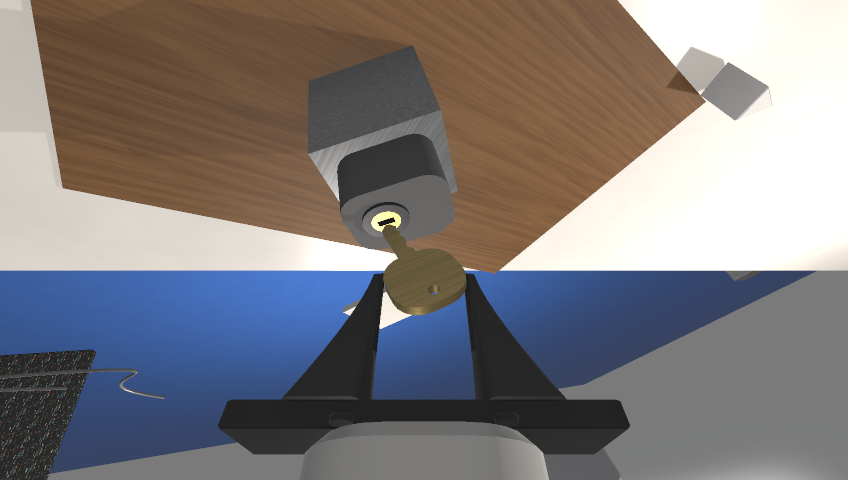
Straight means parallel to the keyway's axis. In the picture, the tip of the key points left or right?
left
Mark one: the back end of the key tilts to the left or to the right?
right
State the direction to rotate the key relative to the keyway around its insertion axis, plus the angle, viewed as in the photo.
counterclockwise, 12°
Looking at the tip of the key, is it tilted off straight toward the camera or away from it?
Away
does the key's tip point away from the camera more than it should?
yes
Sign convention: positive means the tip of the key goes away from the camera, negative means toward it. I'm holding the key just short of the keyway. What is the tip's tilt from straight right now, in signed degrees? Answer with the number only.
17
